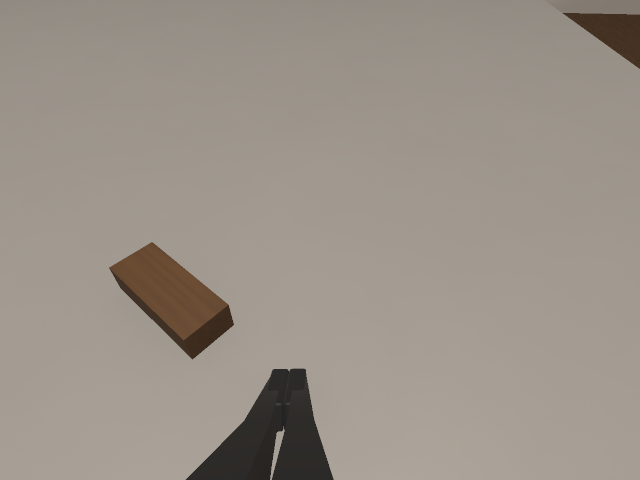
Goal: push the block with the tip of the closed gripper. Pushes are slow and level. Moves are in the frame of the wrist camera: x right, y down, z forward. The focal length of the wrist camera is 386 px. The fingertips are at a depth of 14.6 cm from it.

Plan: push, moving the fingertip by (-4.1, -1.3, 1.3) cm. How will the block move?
It slides, and turns clockwise by about 10° (seen from above).
